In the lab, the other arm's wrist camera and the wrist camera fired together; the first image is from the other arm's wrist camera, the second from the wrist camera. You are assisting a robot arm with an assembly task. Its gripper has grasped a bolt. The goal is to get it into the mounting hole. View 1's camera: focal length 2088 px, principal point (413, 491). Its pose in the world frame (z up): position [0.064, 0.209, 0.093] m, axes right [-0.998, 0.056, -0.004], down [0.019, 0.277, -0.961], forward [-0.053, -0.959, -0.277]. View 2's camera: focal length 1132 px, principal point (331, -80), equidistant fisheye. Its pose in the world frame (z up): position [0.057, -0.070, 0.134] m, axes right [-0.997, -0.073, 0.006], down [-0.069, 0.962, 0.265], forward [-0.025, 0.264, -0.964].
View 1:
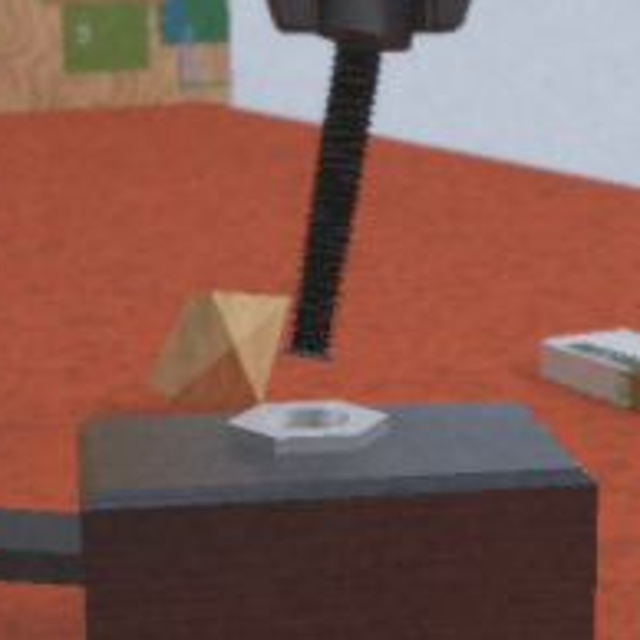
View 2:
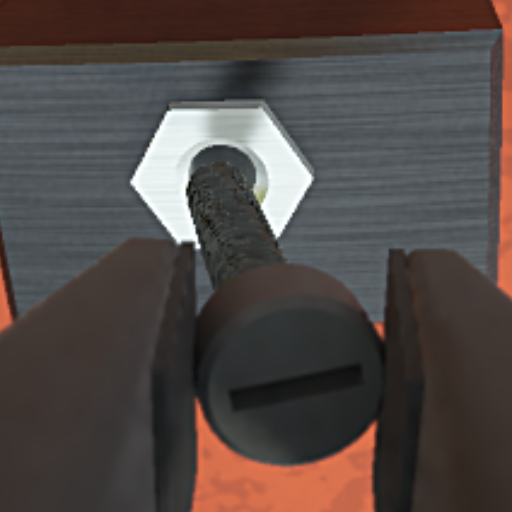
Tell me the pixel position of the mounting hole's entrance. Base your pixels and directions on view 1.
(308, 418)
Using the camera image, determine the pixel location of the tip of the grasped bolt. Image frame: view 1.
(307, 357)
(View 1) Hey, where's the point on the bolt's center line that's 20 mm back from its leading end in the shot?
(337, 181)
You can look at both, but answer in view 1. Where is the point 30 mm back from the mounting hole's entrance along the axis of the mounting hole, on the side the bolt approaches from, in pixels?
(303, 148)
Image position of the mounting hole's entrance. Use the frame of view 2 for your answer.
(221, 181)
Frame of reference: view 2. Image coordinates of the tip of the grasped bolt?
(217, 191)
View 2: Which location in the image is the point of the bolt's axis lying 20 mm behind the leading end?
(246, 263)
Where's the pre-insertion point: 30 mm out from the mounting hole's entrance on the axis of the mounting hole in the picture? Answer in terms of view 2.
(189, 368)
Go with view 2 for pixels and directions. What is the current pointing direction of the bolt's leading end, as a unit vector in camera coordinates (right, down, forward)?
[-0.21, -0.04, 0.98]
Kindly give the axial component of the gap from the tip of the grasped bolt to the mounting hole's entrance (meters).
0.0064
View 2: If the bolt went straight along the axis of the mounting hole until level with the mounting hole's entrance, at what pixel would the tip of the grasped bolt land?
(222, 159)
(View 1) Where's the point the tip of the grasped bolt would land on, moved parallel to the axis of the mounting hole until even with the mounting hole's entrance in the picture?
(308, 413)
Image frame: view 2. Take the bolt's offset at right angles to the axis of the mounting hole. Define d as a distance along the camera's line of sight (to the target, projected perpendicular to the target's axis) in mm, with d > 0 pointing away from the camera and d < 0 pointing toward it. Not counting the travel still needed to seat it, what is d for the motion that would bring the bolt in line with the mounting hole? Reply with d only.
2.4
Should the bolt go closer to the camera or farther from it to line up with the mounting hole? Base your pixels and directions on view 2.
Farther
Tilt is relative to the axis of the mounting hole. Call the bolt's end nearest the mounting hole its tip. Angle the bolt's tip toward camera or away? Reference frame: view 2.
toward
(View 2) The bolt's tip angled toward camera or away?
away
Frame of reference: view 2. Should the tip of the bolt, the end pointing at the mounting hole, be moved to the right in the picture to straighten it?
Yes
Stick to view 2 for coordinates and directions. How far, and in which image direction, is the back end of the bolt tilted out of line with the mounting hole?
9° to the right
